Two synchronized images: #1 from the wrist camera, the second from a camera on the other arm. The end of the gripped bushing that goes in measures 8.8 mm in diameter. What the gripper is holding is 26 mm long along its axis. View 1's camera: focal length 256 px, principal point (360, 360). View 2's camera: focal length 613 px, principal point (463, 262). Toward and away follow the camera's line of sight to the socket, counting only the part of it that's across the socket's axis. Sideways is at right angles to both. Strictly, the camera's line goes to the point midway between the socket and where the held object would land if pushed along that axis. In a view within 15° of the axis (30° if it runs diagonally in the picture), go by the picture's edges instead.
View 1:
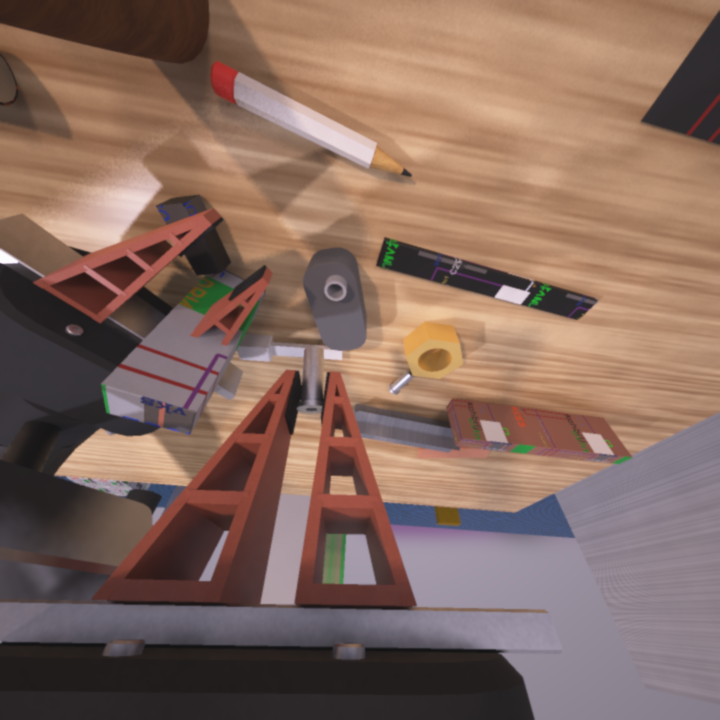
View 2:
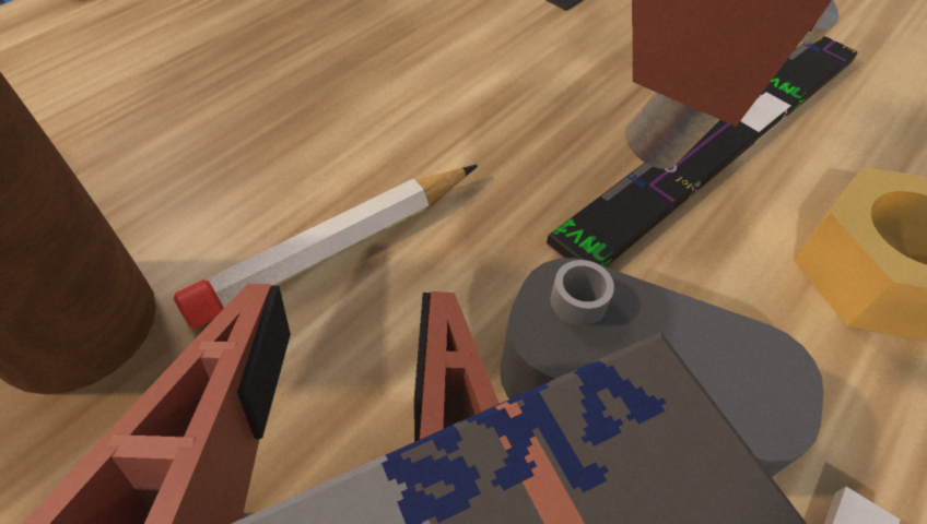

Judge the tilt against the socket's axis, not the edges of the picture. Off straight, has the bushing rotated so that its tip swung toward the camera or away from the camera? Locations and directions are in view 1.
Toward the camera
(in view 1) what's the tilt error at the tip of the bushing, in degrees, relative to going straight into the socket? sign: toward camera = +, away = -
+16°
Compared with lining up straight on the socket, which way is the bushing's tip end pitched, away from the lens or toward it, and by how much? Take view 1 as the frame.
Toward the lens, 16°
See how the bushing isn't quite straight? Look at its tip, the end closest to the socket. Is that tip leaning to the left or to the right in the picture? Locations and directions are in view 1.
Left
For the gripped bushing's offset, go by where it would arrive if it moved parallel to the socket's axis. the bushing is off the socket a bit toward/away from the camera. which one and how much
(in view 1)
away, 5.1 mm
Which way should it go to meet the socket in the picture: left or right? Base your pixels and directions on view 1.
Right
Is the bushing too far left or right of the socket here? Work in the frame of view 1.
left
